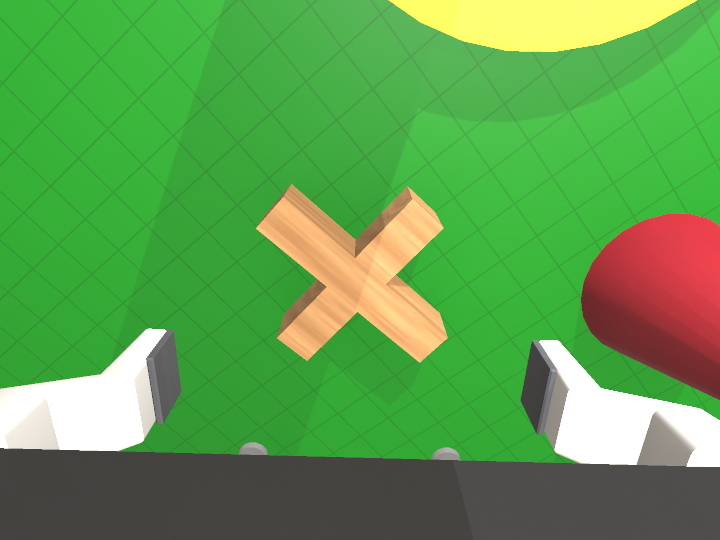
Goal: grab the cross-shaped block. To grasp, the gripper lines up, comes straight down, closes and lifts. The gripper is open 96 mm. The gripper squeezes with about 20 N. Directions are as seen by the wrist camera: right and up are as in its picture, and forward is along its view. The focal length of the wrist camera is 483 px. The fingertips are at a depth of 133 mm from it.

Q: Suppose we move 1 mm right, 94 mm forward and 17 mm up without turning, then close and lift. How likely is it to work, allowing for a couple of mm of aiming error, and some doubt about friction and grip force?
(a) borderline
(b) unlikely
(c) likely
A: b
